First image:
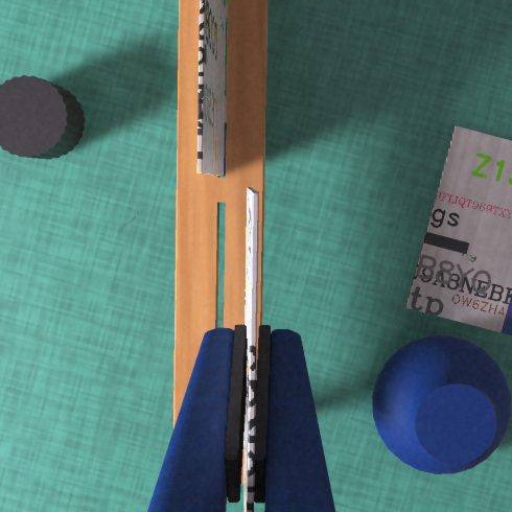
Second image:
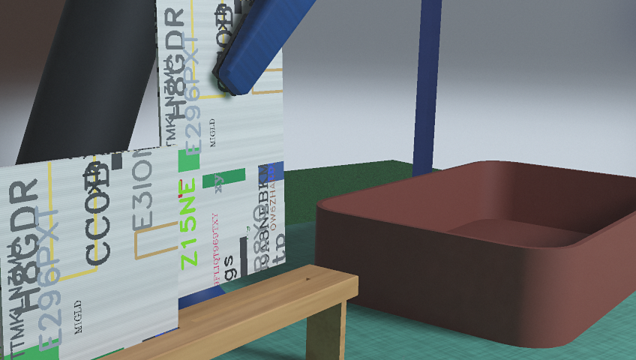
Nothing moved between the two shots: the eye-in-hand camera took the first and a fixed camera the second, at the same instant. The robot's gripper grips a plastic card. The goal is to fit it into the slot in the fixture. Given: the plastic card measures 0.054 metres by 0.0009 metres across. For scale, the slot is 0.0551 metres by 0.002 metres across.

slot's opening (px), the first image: (219, 315)
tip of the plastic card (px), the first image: (246, 301)
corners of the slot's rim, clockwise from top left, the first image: (217, 203), (225, 203), (222, 425), (213, 425)
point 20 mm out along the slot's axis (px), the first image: (212, 331)
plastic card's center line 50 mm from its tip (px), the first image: (249, 347)
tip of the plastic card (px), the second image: (230, 280)
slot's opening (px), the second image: (255, 298)
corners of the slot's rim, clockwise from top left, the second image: (191, 320), (305, 278), (310, 279), (196, 321)
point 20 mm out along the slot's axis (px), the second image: (256, 235)
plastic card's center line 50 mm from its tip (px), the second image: (226, 120)
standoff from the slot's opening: 5 mm
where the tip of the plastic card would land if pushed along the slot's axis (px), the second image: (230, 296)
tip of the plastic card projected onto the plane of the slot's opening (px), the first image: (247, 298)
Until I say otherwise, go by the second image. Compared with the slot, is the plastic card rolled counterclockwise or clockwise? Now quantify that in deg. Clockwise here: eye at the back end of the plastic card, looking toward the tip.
0°
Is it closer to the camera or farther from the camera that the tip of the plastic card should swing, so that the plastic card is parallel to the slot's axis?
farther
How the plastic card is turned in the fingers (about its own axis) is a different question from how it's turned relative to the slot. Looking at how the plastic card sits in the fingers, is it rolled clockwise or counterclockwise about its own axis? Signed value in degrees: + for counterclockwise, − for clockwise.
0
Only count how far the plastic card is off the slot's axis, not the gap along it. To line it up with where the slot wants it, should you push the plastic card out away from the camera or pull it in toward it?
Pull in
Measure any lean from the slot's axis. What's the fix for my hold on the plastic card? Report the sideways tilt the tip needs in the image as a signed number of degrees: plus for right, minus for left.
-2°
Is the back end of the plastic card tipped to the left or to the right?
left
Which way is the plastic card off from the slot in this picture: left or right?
left
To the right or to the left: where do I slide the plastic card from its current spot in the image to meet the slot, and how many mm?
To the right, 8 mm
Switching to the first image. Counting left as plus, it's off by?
-7 mm
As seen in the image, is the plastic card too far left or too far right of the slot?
Too far right
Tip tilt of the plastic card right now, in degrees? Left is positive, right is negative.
+3°
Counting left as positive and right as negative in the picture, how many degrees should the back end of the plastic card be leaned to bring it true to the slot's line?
3°
